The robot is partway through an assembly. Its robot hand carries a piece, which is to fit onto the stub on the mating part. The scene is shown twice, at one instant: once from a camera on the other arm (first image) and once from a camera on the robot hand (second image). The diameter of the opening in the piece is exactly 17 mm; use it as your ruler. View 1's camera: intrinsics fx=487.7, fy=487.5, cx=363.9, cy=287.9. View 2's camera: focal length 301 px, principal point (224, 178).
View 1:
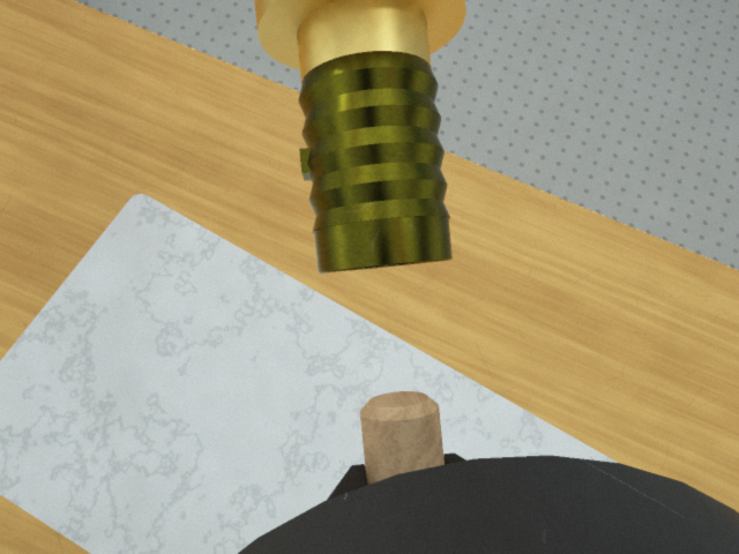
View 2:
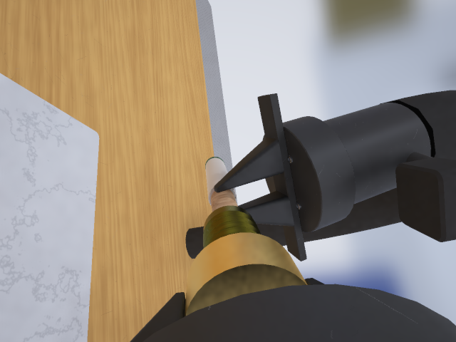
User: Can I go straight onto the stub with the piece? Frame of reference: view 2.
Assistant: Yes. It's lined up and straight, so push it straight on.
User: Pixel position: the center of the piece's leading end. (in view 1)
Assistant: (385, 266)
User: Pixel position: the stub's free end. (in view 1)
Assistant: (398, 398)
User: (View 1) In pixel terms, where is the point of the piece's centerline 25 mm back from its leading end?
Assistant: (373, 145)
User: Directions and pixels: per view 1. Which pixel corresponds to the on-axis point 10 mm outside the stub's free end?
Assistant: (393, 351)
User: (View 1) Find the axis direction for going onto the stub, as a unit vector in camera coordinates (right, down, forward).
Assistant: [0.10, 0.99, 0.03]
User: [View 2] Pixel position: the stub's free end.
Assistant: (225, 211)
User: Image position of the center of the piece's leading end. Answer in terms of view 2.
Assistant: (229, 229)
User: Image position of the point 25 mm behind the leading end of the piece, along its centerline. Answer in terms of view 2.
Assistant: (235, 253)
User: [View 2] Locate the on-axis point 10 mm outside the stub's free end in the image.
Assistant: (226, 217)
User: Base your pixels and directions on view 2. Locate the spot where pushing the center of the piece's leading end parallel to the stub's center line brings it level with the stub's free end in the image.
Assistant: (225, 211)
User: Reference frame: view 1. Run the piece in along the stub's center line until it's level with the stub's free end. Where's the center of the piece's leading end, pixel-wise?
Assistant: (398, 398)
